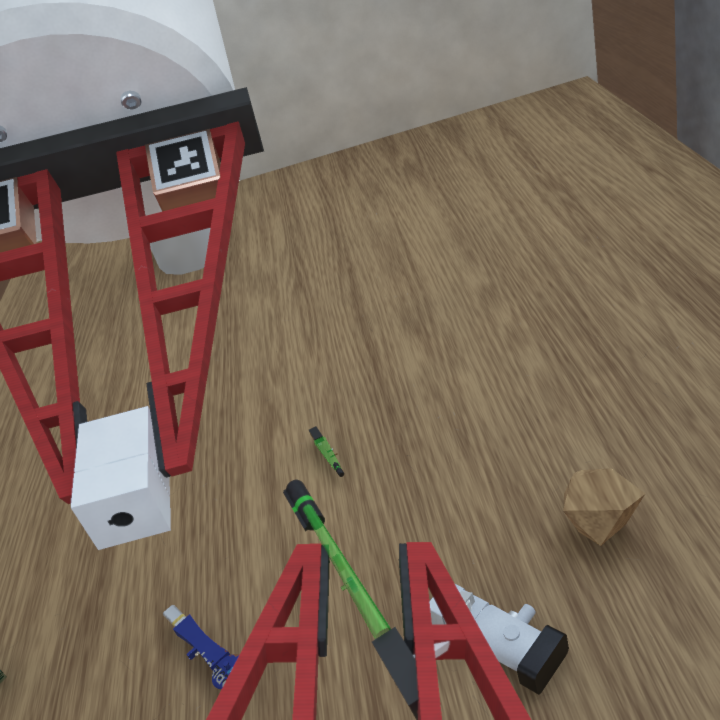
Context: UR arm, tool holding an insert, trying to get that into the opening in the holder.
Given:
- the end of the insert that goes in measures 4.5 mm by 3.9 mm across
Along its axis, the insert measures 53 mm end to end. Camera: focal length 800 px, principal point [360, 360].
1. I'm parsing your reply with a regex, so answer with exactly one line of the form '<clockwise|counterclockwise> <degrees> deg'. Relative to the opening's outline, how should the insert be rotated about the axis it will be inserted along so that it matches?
clockwise 6 deg
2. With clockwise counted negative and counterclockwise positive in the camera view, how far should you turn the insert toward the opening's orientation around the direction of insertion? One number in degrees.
-6°
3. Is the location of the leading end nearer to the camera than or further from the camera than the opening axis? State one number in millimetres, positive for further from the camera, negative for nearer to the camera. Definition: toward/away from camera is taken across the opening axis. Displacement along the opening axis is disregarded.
-5.4
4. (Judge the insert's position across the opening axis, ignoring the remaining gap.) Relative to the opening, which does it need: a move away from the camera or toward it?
away
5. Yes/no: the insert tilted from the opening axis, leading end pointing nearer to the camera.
No
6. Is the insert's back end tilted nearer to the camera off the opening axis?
Yes
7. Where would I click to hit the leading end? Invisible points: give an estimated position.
[293, 485]
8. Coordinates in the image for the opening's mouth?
[122, 519]
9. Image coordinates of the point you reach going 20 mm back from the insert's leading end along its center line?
[335, 555]
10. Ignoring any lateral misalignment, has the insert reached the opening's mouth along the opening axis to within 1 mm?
Yes
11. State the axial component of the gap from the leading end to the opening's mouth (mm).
0.6
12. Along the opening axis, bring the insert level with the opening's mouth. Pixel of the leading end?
[293, 483]
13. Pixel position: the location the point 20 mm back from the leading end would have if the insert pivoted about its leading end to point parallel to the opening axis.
[308, 566]
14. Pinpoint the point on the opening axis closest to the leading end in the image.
[122, 521]
